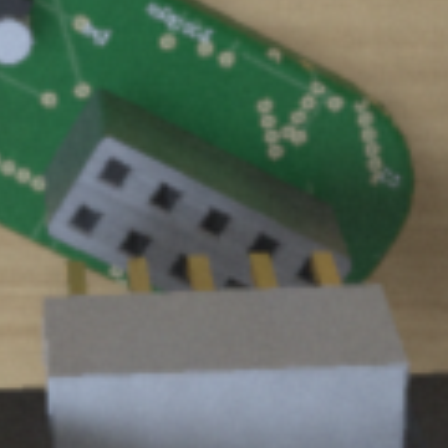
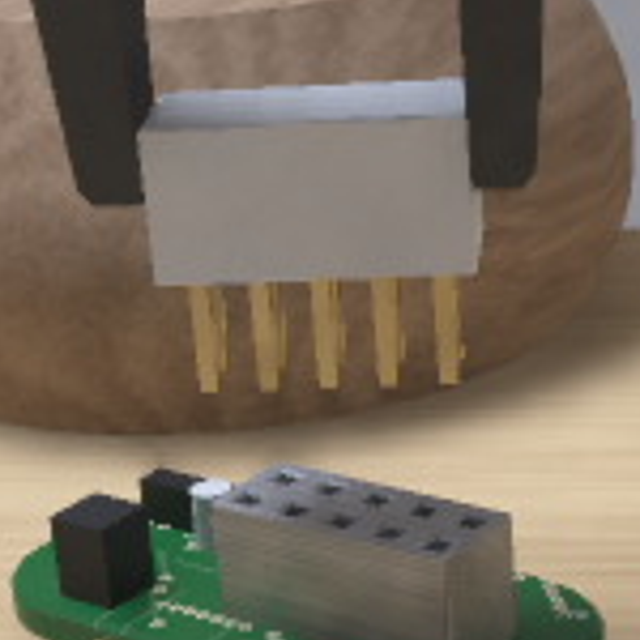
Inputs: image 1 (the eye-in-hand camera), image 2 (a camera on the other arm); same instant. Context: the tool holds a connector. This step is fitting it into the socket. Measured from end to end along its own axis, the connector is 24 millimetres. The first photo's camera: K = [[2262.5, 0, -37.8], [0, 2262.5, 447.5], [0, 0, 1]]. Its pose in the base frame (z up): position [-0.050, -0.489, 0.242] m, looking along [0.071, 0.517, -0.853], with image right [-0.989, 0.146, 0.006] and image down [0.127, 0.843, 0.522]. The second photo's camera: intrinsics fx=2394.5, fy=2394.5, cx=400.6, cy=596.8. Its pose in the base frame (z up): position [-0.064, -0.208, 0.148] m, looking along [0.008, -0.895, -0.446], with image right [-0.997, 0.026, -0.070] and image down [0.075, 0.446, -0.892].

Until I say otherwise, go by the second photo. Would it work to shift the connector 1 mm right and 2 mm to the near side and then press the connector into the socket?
No. Roll the connector 31 degrees clockwise, as seen from its back end. Then make that move, and guide it straight in.
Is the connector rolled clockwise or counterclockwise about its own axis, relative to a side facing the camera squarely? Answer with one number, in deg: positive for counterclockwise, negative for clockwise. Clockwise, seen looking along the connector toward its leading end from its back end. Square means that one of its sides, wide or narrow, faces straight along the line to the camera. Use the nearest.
-8
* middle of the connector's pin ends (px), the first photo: (197,291)
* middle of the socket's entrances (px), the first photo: (200,247)
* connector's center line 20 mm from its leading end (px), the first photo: (222,413)
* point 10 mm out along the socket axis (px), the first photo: (211,300)
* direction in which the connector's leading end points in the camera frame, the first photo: [-0.01, -0.52, 0.85]
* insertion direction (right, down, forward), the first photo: [-0.01, -0.52, 0.85]
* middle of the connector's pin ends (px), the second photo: (332,373)
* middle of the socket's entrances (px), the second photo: (358,509)
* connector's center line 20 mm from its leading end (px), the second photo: (312,145)
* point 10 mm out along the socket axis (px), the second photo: (348,402)
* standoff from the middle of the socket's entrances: 12 mm
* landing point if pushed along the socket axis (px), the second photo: (344,500)
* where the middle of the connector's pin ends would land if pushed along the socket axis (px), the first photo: (184,228)
